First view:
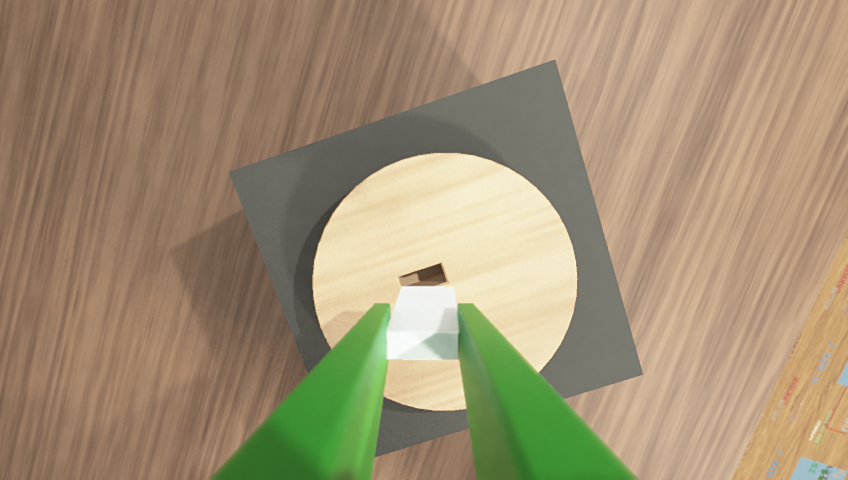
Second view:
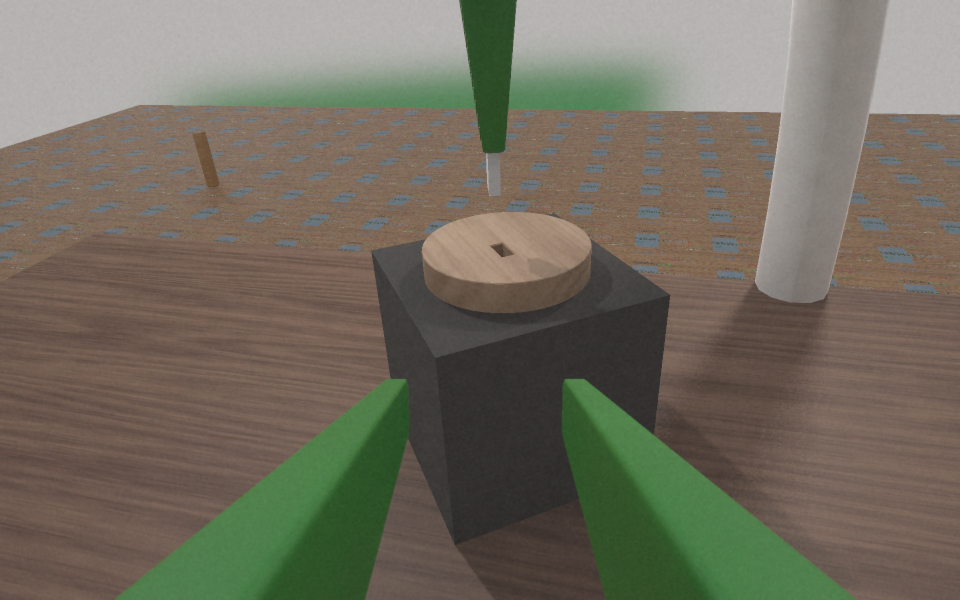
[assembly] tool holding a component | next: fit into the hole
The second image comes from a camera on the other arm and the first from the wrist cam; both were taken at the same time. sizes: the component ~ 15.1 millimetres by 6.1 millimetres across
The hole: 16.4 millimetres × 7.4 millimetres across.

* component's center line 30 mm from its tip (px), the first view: [423, 332]

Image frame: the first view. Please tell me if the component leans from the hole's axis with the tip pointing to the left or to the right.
right

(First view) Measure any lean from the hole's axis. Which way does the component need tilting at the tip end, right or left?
Left

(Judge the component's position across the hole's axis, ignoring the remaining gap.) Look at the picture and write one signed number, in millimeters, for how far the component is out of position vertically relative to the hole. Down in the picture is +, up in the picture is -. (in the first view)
-3.2 mm
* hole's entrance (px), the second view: [502, 249]
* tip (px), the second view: [494, 190]
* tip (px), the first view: [428, 296]
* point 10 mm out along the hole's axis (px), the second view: [501, 233]
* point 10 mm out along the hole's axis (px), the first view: [422, 286]
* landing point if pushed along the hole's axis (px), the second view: [496, 248]
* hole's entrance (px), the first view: [422, 279]

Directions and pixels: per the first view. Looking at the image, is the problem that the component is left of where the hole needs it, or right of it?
It's right of it.

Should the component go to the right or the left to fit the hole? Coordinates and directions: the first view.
It should go to the left.
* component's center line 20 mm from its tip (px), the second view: [492, 154]

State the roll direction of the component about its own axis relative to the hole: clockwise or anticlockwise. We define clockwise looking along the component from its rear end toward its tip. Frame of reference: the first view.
clockwise

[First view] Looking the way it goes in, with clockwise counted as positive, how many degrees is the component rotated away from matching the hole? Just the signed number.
+18
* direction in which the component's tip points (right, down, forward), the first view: [0.04, -0.15, 0.99]
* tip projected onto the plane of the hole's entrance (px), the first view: [427, 271]
